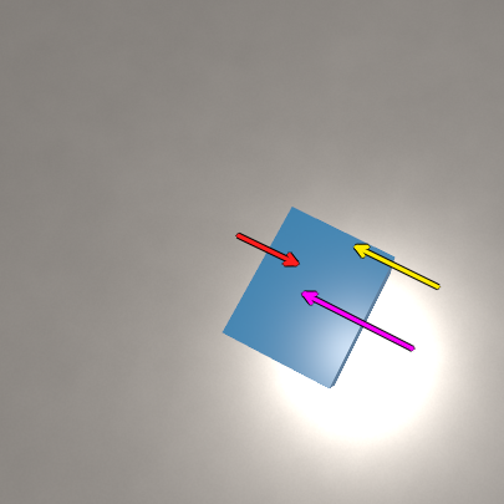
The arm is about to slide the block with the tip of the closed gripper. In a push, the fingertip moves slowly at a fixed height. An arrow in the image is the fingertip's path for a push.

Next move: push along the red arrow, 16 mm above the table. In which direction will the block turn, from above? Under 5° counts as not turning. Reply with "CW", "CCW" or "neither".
CW
